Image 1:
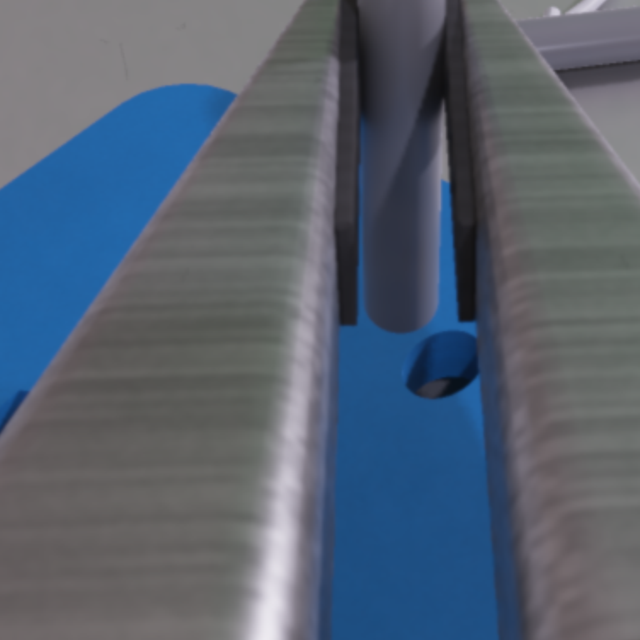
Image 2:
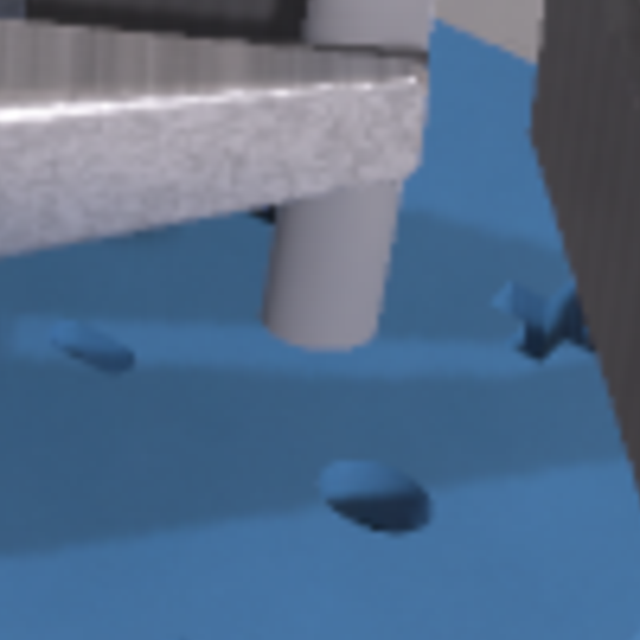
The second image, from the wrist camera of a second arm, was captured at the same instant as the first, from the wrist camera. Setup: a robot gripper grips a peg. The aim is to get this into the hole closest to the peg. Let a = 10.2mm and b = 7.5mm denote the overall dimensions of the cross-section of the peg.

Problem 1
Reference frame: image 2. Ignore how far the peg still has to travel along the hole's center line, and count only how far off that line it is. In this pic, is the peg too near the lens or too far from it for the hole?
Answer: Too far
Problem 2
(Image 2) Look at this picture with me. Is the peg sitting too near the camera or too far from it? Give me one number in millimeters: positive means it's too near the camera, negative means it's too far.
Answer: -4 mm
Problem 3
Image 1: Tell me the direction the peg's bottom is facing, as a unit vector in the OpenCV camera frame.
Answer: [-0.03, 0.84, 0.54]
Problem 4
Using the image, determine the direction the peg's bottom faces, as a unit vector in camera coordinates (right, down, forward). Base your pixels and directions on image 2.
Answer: [-0.06, 0.77, 0.63]
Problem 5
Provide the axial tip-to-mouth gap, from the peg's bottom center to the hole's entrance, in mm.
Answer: 16 mm
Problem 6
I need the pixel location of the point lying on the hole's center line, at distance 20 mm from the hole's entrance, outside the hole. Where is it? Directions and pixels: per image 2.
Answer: [396, 324]
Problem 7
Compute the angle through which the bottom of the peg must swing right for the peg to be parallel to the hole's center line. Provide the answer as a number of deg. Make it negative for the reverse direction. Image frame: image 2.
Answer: 2.6
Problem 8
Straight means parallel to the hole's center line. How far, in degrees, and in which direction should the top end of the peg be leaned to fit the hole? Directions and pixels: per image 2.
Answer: 2.6° to the left
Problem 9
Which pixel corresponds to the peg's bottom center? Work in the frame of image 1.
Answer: [400, 300]
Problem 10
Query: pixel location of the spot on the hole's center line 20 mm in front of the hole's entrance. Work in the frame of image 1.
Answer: [443, 226]
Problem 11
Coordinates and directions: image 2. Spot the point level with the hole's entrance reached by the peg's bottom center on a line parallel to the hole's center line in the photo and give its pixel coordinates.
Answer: [303, 457]
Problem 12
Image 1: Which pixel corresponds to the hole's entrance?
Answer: [443, 363]
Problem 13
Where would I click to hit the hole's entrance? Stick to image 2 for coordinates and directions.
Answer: [375, 496]
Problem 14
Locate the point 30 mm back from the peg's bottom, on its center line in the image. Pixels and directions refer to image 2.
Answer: [363, 51]
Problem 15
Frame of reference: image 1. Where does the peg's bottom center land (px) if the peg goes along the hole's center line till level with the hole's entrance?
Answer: [402, 408]
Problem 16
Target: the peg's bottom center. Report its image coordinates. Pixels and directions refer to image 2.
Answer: [317, 322]
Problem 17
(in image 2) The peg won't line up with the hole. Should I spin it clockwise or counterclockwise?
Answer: Spin it 35.3° clockwise.
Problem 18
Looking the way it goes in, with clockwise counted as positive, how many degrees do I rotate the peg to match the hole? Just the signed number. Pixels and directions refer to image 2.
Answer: +35.3
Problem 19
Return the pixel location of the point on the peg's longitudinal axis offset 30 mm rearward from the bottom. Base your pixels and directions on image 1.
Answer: [401, 43]
